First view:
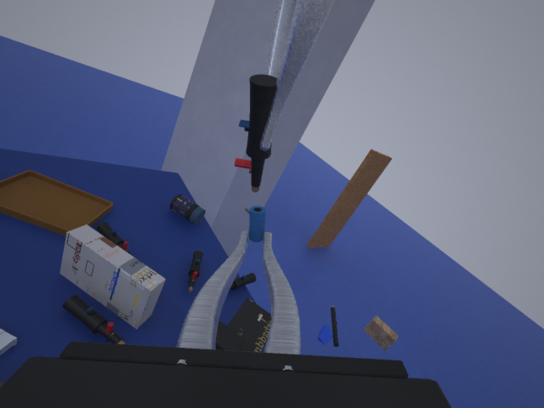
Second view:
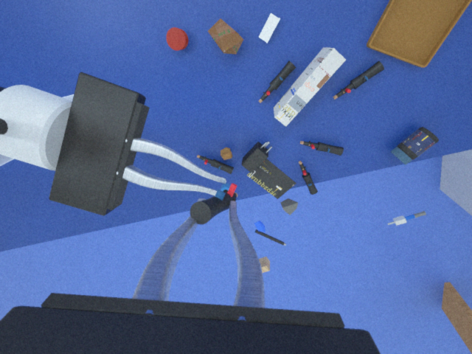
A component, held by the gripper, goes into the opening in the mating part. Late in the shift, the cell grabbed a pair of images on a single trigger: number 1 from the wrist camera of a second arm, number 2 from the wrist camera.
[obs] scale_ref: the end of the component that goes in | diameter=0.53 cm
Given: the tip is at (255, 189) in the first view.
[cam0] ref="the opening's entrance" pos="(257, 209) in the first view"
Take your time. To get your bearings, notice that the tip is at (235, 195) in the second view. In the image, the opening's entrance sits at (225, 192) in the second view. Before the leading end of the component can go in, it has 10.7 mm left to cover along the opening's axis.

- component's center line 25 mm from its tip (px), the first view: (257, 160)
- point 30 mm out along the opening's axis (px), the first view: (259, 167)
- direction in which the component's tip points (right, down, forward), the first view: [-0.11, 0.70, 0.70]
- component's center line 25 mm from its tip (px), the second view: (226, 199)
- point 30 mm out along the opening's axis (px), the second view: (224, 199)
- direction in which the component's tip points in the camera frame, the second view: [0.31, -0.09, 0.95]
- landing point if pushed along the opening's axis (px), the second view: (235, 192)
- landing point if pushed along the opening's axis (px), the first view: (254, 203)

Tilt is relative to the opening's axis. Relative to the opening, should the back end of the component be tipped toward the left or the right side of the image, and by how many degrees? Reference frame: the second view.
Toward the right side, 19 degrees

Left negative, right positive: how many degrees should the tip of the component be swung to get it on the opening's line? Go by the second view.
-19°

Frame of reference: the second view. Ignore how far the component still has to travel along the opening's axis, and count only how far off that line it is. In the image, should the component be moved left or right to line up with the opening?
Left

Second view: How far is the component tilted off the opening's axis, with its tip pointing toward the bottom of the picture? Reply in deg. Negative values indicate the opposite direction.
3

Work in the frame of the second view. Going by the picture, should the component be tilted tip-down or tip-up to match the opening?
tip-up

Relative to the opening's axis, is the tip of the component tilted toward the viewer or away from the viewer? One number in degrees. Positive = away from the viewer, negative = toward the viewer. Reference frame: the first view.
19

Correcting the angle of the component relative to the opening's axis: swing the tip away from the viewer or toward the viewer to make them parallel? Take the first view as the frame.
toward
